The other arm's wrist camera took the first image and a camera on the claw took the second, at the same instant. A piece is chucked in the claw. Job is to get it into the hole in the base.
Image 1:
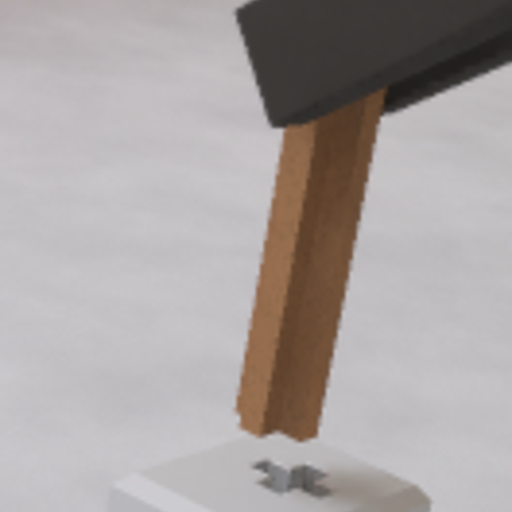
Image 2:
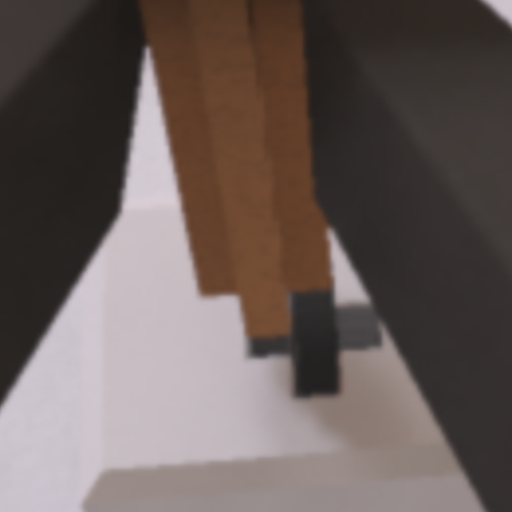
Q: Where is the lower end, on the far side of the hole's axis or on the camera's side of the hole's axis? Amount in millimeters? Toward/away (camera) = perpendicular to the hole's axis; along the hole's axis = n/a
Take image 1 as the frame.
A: Camera's side, 1.9 mm

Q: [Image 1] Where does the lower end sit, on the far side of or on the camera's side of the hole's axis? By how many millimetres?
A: Camera's side, 1.9 mm

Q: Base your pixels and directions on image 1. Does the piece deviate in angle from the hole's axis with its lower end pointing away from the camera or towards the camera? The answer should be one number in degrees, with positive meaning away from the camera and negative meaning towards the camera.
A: 0

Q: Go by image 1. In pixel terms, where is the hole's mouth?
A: (293, 478)

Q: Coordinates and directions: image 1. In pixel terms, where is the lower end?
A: (275, 424)

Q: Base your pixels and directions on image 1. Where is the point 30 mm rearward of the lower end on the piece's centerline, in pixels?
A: (317, 199)

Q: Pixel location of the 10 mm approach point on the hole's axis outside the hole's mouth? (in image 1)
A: (307, 408)

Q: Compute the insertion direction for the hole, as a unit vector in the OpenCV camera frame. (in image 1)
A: [-0.18, 0.88, 0.45]

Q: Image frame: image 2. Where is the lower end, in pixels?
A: (265, 272)

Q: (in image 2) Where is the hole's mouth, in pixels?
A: (313, 329)

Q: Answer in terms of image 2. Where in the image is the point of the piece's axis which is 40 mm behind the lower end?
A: (230, 26)

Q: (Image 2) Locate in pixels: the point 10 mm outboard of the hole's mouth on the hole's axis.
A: (308, 280)

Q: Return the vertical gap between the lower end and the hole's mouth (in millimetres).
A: 7.7 mm

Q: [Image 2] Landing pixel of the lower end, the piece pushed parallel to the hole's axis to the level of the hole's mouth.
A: (270, 310)

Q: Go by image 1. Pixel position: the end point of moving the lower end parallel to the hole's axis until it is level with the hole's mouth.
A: (265, 478)
